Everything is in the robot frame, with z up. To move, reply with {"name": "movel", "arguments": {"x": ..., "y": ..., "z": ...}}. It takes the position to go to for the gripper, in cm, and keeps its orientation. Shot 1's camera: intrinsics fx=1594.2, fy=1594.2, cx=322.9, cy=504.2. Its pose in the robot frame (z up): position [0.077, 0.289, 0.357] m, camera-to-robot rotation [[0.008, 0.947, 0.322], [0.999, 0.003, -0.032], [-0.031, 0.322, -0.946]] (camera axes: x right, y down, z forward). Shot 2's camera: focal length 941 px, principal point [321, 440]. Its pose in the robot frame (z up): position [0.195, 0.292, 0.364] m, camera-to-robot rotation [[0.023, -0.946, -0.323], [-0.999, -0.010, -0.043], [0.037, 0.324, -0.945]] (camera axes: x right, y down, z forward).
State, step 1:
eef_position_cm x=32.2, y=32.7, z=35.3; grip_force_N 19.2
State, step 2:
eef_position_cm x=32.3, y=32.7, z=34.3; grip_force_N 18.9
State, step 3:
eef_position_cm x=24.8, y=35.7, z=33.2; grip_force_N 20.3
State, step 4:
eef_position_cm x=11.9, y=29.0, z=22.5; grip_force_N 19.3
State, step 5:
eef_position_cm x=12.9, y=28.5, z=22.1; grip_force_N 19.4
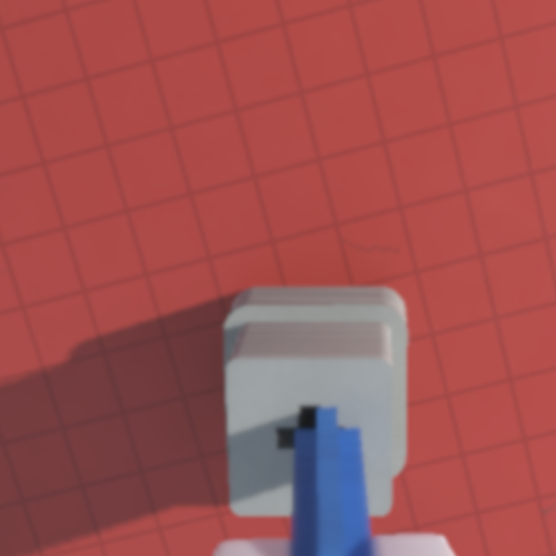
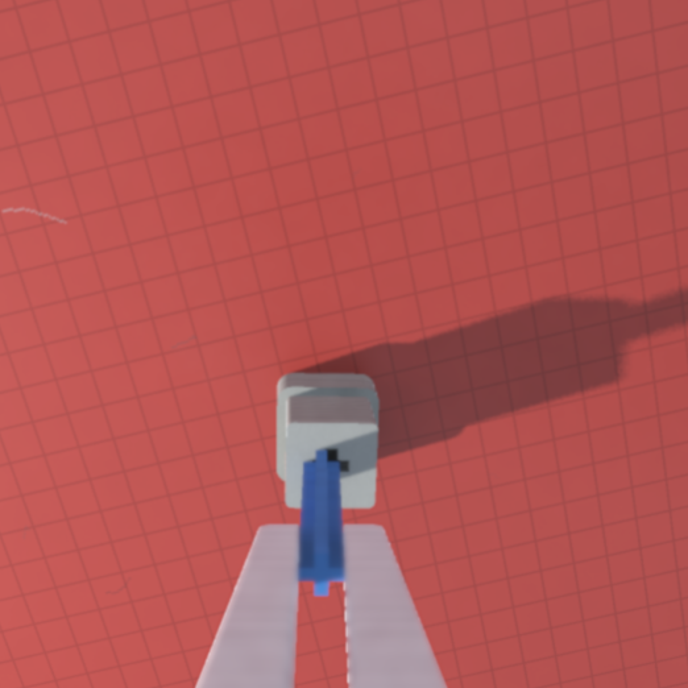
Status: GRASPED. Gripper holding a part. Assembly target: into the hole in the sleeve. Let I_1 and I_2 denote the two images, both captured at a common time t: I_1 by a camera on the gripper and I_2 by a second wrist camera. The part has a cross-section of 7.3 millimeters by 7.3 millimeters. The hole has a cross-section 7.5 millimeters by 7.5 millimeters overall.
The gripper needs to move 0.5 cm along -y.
{"name": "movel", "arguments": {"x": 12.9, "y": 28.0, "z": 22.1}}
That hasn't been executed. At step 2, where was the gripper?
x=32.3, y=32.7, z=34.3
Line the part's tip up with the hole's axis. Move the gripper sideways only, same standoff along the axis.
{"name": "movel", "arguments": {"x": 12.9, "y": 28.3, "z": 22.1}}
